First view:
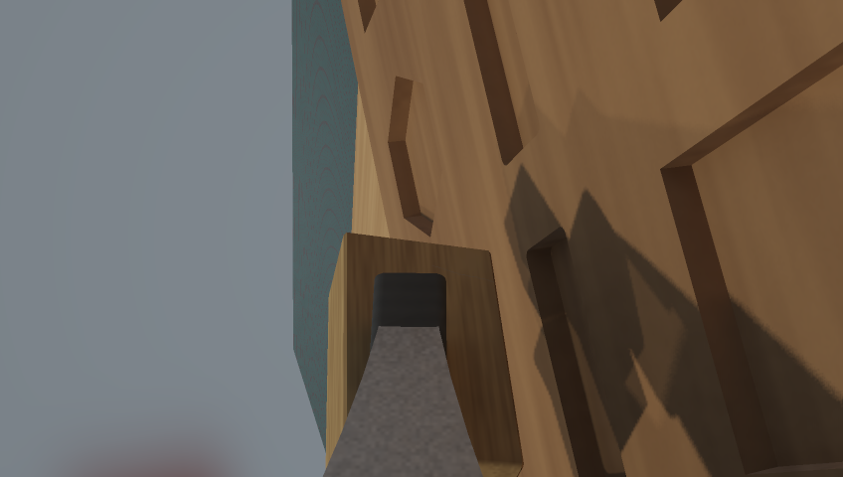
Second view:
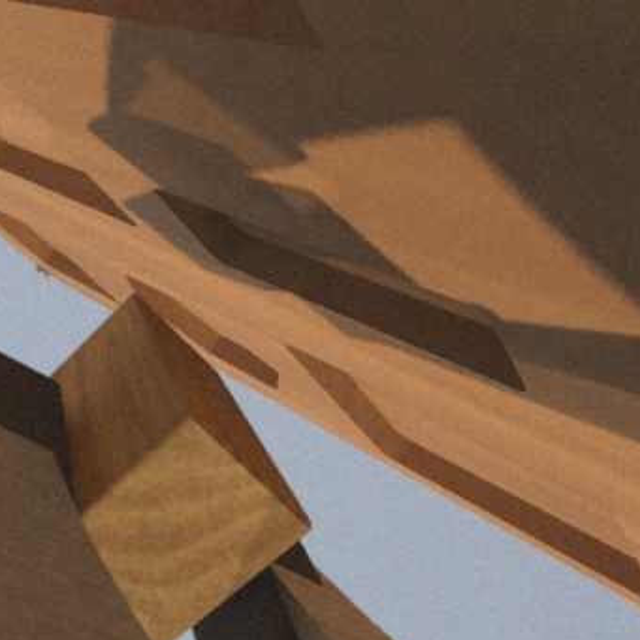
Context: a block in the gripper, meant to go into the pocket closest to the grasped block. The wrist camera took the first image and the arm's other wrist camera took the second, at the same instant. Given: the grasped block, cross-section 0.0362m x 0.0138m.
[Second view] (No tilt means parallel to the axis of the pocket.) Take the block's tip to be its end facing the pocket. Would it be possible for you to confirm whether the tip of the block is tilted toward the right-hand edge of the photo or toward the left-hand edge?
It is tilted toward the right-hand edge.
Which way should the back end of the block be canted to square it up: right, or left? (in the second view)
It should be canted right.
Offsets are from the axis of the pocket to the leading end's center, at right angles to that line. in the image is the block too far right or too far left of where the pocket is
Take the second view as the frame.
too far left
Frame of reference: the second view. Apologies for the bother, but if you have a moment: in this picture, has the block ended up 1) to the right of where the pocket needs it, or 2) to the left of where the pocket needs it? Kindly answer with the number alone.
2
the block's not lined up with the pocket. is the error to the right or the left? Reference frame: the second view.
to the left
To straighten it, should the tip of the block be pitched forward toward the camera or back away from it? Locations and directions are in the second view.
The tip should be pitched back away from the camera.
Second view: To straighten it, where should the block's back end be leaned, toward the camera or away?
It should be leaned toward the camera.
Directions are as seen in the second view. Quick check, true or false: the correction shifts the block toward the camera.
False
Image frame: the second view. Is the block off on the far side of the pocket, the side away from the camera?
No
